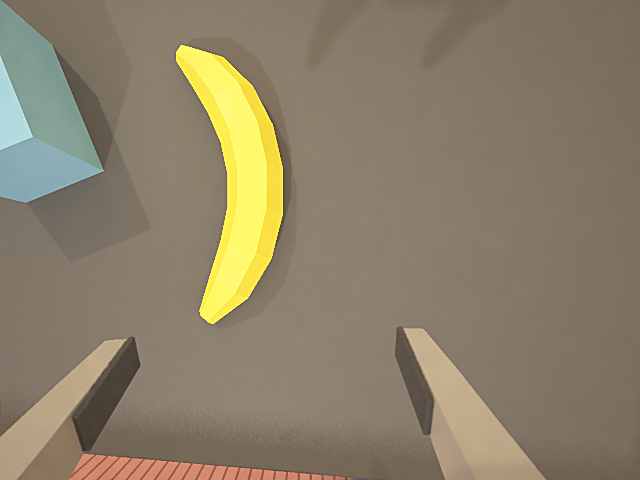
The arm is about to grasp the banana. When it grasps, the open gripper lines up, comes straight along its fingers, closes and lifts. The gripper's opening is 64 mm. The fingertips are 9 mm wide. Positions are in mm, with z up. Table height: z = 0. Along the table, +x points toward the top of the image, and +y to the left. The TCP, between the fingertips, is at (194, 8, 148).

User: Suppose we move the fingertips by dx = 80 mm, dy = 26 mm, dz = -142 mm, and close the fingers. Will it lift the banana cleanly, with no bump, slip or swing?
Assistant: Yes.

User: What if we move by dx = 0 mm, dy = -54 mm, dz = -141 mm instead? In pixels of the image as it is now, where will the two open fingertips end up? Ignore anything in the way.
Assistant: (326, 300) and (428, 297)

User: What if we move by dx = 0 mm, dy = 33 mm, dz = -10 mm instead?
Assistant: (31, 343) and (269, 334)
